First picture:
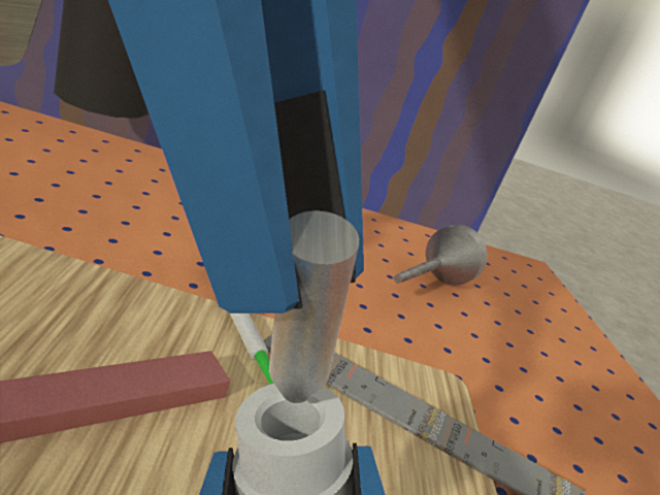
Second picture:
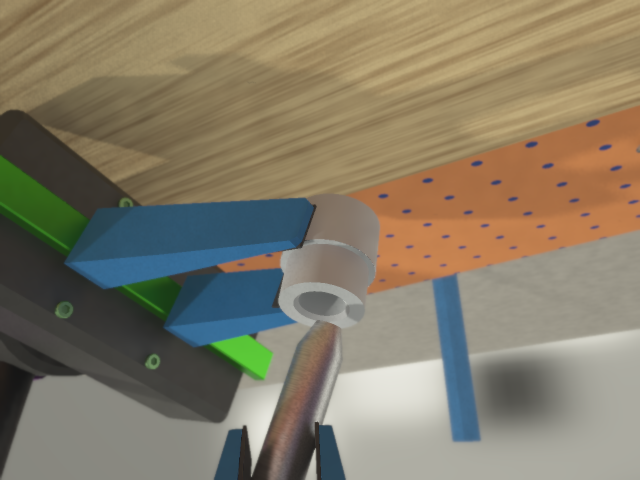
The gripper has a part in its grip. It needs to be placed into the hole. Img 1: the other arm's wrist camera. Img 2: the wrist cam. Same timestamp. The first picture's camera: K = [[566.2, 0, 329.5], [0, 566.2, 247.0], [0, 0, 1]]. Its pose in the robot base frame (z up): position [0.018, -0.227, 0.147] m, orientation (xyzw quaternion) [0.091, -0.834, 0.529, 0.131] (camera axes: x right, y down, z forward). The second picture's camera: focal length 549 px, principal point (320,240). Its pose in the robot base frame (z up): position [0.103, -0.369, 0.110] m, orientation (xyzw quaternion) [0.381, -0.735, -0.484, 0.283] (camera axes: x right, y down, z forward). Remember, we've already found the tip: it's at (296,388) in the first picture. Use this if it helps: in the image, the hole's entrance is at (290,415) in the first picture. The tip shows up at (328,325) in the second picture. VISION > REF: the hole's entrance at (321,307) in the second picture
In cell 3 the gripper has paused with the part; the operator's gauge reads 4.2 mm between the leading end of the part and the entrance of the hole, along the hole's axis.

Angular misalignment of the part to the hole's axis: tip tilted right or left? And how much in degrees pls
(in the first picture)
Left, 7°
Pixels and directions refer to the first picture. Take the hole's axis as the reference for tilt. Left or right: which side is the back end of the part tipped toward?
Right
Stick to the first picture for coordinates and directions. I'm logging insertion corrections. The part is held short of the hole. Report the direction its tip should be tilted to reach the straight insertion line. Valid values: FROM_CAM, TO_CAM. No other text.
TO_CAM
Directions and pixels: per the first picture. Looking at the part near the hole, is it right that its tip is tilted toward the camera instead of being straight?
No
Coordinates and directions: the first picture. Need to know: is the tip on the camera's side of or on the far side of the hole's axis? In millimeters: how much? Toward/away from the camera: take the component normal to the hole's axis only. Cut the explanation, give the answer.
Far side, 1.7 mm
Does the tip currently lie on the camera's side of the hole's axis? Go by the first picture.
No
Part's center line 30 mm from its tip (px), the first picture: (314,273)
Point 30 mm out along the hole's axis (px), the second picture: (299,443)
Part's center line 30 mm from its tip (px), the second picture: (281,467)
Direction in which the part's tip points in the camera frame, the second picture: [0.32, -0.89, 0.32]
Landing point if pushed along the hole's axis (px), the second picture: (331,308)
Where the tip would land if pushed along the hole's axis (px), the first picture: (297,407)
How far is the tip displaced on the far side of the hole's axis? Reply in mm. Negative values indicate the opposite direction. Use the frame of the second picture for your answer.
-0.2
